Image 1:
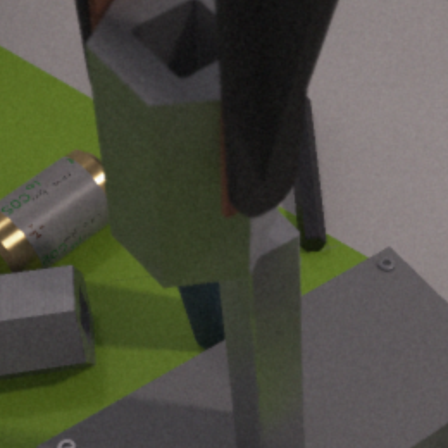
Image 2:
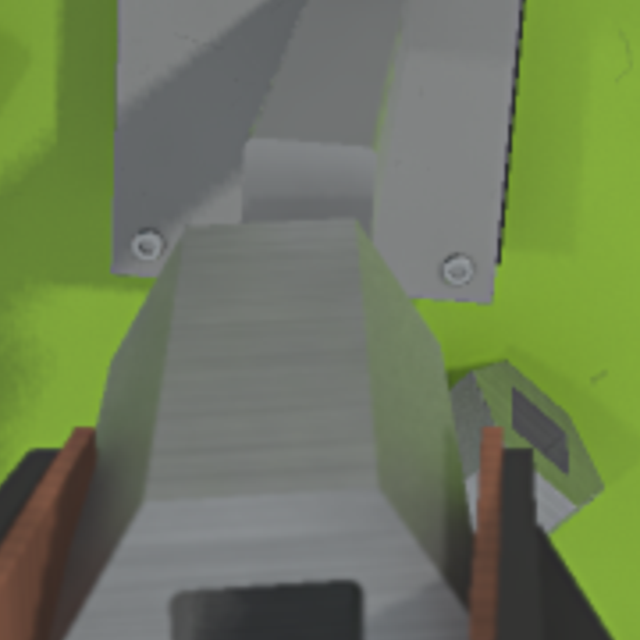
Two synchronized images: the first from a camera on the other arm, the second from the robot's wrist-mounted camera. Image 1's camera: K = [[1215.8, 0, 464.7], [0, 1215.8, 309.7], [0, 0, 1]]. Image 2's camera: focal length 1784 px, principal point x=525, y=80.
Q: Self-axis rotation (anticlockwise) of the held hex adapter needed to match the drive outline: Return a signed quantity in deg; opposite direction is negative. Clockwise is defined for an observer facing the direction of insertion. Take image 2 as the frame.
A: -5.2
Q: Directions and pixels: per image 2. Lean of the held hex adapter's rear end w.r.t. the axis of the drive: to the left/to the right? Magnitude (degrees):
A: 6.2° right
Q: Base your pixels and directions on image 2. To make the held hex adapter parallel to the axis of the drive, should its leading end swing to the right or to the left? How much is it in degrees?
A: 6.2° right
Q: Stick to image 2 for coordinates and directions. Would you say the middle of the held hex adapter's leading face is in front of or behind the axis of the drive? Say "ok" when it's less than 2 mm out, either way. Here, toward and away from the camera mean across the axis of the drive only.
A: Behind
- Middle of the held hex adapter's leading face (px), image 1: x=196, y=225
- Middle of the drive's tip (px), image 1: x=256, y=228
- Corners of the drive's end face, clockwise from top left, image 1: x=211, y=223, x=264, y=196, x=301, y=234, x=247, y=263
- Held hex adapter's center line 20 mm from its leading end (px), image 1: x=193, y=157
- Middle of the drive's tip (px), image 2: x=307, y=204
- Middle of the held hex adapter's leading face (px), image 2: x=277, y=352
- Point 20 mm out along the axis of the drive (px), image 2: x=283, y=286
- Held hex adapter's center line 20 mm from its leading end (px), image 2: x=274, y=458
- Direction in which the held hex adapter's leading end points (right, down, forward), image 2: [-0.12, -0.30, 0.95]
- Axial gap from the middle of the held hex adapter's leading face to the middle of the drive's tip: 7.6 mm
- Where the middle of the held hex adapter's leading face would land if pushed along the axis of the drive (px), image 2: x=286, y=319
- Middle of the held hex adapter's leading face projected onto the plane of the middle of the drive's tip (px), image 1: x=199, y=252
